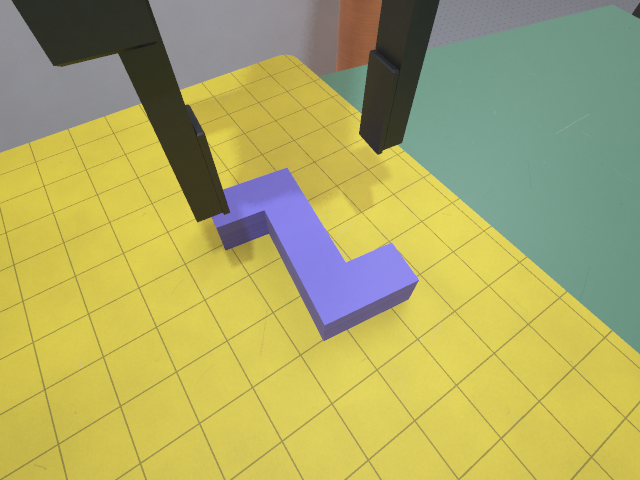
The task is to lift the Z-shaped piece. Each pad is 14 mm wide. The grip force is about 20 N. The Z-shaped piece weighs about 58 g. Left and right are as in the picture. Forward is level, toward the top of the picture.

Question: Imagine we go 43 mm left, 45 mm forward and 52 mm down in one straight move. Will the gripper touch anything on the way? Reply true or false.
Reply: false
